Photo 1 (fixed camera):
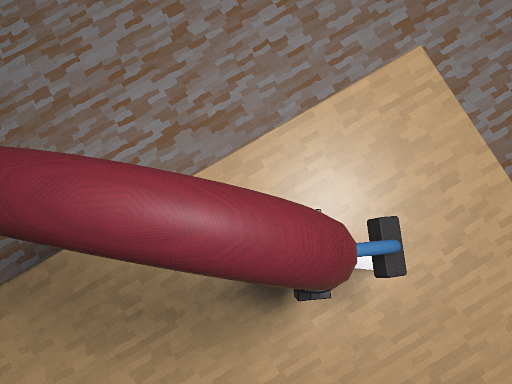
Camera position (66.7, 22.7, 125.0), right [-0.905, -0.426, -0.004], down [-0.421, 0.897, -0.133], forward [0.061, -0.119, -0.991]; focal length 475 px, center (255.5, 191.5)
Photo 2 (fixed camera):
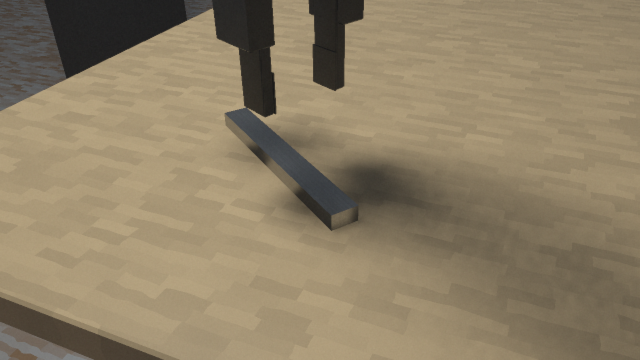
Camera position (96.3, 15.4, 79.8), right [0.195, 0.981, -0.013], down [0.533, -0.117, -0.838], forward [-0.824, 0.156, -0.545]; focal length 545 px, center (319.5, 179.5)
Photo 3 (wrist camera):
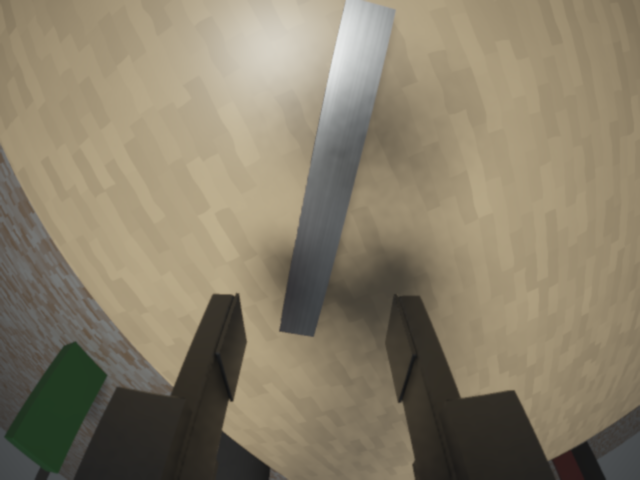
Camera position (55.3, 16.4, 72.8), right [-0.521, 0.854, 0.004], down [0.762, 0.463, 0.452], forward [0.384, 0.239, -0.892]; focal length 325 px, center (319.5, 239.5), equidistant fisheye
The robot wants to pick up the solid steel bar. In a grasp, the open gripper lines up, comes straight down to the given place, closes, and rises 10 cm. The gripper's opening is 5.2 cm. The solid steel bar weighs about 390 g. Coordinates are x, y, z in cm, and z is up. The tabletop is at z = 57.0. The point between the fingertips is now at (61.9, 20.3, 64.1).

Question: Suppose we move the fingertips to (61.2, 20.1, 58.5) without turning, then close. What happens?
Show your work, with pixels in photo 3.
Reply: Open fingertips: (267, 233) and (373, 234)
Their height above the table: 1.5 cm
Way in: clear.
Between the pads: nothing. They close 0.2 cm short of it.
Answer: The fingers miss it, and close on air.
